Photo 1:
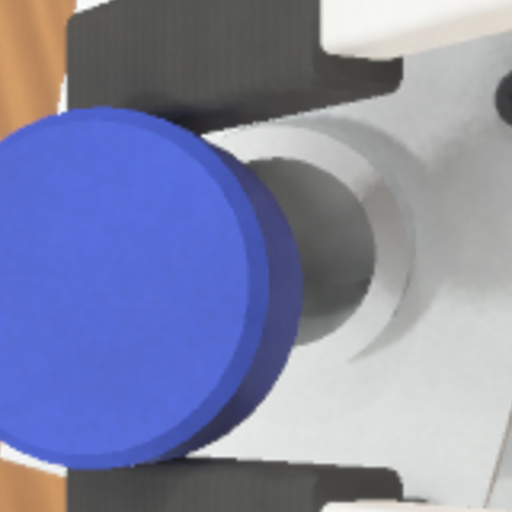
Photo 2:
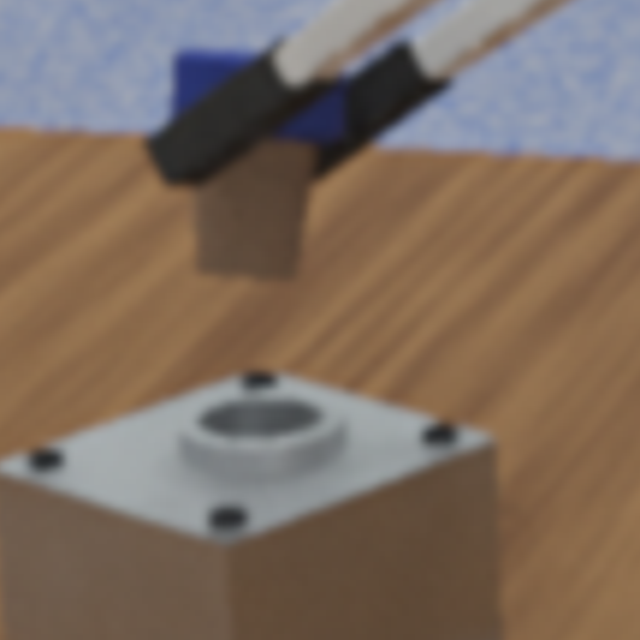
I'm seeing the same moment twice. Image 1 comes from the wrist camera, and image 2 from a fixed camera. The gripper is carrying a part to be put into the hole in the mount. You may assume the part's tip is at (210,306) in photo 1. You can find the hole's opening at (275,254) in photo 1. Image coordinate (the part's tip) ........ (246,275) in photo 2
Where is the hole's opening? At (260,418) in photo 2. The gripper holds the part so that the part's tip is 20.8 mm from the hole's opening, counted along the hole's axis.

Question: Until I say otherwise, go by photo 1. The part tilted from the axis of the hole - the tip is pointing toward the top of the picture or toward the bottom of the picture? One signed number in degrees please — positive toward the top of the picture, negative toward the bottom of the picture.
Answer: -14
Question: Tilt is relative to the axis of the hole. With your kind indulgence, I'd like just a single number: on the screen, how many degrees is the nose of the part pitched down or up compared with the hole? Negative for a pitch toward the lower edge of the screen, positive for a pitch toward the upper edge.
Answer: -14°
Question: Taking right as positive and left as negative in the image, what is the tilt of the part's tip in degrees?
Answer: 3°
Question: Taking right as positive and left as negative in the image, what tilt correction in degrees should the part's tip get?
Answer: -3°
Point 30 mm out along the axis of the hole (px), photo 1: (191,326)
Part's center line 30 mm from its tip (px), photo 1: (84,288)
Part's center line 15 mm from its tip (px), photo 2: (253,165)
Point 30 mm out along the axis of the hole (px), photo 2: (250,210)
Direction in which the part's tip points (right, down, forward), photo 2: [-0.07, 0.99, 0.09]
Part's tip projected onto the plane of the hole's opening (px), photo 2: (254,418)
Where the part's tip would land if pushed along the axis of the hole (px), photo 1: (266,258)
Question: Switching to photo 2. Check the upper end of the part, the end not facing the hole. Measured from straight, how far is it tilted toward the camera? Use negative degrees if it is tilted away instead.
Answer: -13°
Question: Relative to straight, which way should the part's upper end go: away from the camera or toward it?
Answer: Its upper end should go toward the camera.
